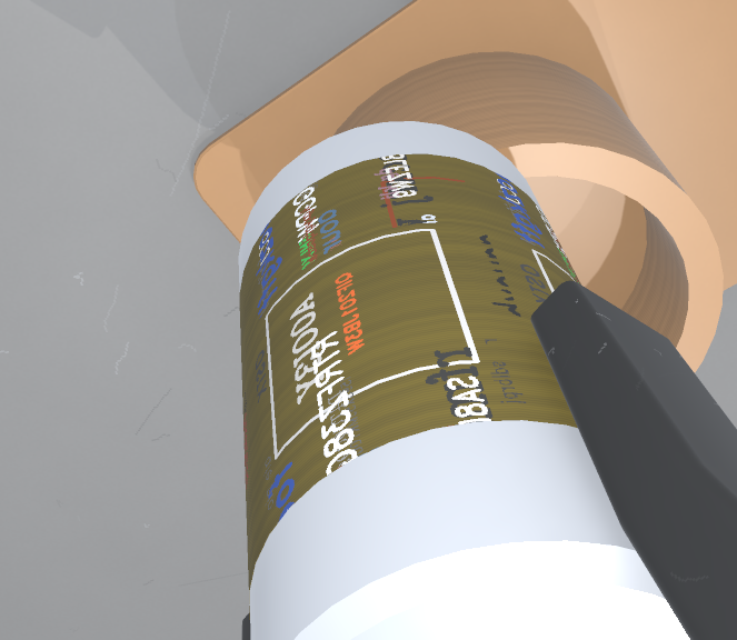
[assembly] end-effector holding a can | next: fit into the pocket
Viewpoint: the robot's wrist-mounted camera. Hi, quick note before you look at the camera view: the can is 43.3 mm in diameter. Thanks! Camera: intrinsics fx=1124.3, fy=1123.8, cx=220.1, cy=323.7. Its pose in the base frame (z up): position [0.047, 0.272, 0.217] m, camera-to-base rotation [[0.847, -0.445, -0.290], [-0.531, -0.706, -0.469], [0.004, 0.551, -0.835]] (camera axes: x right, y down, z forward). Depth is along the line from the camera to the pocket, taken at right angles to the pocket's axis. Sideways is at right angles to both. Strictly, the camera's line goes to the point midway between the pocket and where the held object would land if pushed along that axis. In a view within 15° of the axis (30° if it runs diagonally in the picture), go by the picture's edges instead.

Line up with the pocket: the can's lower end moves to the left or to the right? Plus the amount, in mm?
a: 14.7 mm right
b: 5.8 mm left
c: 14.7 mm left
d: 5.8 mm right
a

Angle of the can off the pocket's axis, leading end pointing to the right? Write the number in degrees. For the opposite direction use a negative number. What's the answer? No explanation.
0

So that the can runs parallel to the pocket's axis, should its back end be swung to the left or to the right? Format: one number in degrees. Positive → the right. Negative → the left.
0

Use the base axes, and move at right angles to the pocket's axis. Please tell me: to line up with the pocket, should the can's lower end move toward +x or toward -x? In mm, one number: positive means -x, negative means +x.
-10.5

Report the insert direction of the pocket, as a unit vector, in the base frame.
[0.00, 0.00, -1.00]

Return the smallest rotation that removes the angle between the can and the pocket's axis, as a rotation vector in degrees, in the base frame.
[0, 0, 0]

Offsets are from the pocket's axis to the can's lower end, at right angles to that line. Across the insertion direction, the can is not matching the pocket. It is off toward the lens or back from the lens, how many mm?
Toward the lens, 22.5 mm.

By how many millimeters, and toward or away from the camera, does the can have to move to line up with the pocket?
22.5 mm away from the camera.

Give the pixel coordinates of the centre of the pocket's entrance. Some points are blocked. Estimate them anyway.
(519, 326)

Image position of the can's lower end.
(389, 256)

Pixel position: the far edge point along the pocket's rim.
(556, 444)

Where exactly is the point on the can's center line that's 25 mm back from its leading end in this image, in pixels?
(414, 356)

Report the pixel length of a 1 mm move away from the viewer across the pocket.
5.2

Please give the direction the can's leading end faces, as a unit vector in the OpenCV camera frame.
[0.00, -0.55, 0.83]

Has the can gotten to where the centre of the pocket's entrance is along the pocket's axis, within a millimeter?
no

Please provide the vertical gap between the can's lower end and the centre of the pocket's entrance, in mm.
5.0 mm

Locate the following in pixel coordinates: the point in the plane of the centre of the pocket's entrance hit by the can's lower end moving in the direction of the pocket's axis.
(384, 239)

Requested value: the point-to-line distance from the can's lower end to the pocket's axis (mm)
26.9 mm
